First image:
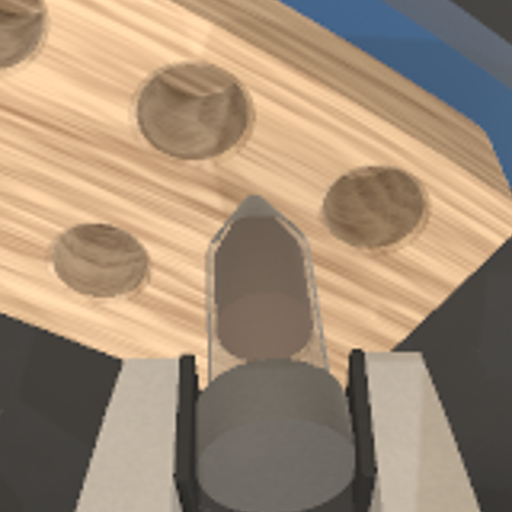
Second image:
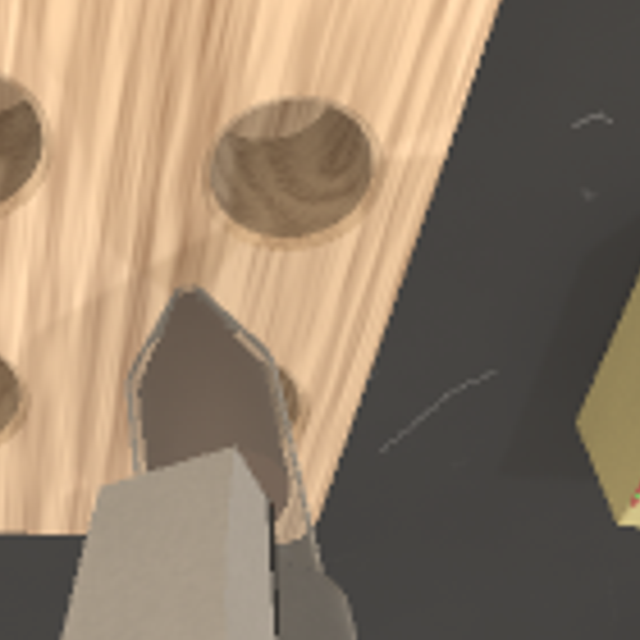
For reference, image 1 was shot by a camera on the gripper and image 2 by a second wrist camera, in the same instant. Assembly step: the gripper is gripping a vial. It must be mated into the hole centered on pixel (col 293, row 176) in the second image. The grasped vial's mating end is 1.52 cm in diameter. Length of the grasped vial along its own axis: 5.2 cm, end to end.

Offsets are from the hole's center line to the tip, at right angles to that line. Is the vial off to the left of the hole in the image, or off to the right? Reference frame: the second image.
It's off to the left.
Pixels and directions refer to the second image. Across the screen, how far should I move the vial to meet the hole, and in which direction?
13 mm to the right
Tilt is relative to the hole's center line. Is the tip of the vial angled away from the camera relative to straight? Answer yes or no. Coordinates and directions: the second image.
no
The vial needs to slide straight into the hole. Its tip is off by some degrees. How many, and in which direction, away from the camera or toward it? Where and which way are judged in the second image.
2.5 degrees, toward the camera.
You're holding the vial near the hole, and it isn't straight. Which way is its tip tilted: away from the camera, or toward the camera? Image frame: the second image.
toward
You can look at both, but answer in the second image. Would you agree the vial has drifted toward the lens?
No
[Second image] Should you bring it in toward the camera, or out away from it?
In toward the camera
